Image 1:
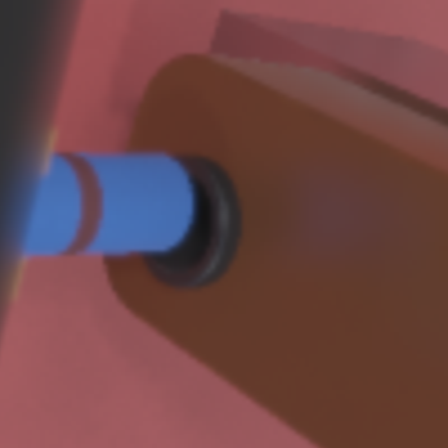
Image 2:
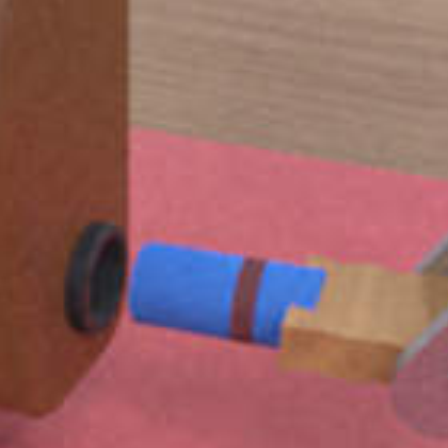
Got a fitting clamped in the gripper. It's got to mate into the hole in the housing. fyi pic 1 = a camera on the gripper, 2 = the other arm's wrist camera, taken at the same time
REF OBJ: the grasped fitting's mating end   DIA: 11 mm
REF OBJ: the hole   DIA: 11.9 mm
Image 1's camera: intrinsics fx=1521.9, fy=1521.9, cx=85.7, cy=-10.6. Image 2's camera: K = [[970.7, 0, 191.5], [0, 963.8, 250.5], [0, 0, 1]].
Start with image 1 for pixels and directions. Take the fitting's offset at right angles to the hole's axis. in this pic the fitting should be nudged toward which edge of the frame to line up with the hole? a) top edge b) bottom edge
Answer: b

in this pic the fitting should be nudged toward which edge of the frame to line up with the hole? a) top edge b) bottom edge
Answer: b

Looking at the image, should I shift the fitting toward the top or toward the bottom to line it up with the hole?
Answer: Shift it toward the bottom of the image.

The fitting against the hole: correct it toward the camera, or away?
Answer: away

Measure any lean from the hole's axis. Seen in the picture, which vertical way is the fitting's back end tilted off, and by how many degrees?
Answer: Down, 2°
